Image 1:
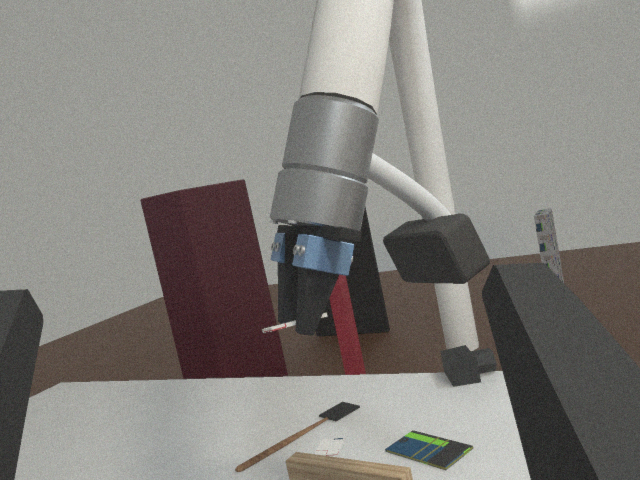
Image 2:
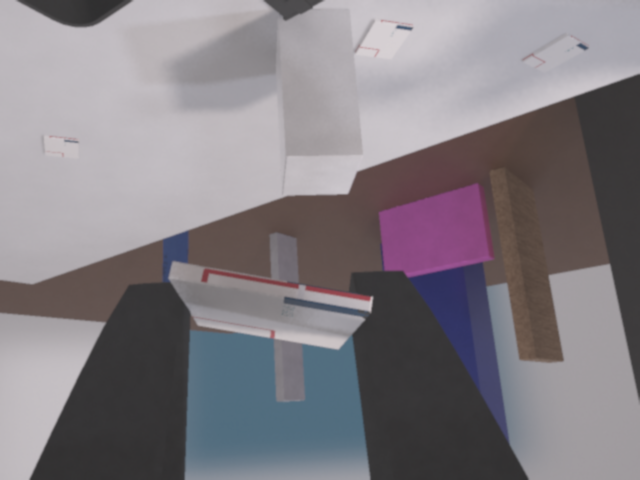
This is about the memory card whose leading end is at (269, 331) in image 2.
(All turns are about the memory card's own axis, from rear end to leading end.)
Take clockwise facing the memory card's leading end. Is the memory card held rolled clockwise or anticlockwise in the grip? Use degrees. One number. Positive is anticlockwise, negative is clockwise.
+13

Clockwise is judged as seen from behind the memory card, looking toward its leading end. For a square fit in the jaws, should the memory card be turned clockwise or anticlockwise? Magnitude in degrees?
Anticlockwise, 13°

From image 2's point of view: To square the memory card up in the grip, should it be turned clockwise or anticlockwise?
Anticlockwise
